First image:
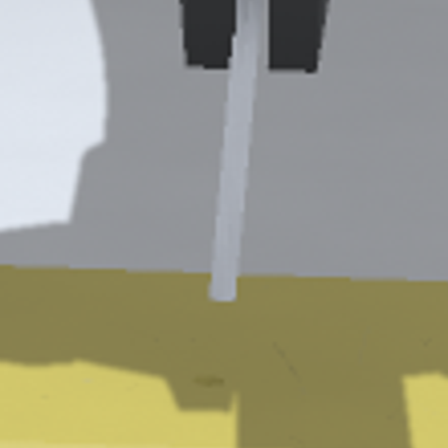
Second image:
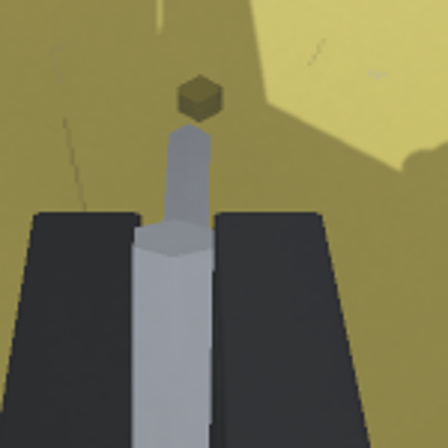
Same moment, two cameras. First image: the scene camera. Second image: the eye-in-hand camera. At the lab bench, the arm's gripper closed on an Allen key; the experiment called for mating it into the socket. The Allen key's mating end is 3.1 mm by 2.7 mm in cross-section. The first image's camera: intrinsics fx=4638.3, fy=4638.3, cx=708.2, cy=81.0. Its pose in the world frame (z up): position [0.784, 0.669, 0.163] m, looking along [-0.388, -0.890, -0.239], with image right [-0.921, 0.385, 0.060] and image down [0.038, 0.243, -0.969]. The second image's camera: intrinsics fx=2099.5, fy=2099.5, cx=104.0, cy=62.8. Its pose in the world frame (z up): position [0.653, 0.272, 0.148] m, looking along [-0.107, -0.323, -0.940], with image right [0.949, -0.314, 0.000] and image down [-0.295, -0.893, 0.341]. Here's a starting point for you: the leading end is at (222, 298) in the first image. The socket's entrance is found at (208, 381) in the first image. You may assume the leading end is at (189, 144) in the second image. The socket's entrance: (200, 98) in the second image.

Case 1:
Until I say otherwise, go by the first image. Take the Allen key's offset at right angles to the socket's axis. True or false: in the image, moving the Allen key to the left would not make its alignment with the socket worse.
True
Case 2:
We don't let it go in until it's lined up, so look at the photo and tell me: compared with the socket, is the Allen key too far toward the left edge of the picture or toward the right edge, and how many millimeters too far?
Toward the right edge, 1 mm
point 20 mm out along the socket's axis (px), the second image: (214, 216)
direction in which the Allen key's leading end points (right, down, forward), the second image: [0.05, -0.34, 0.94]
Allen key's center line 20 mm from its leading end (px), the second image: (184, 277)
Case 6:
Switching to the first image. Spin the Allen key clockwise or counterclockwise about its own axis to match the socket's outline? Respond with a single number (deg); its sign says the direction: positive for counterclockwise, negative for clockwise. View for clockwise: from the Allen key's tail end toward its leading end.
0
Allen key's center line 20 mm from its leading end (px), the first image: (239, 115)
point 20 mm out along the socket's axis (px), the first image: (215, 198)
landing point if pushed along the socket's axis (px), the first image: (219, 382)
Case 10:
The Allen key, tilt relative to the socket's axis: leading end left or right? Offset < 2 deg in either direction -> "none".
left
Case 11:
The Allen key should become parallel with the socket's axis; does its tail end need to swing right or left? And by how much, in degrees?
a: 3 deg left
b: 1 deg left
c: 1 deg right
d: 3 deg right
a
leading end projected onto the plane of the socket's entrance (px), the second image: (184, 94)
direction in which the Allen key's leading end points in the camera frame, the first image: [-0.11, 0.97, 0.23]
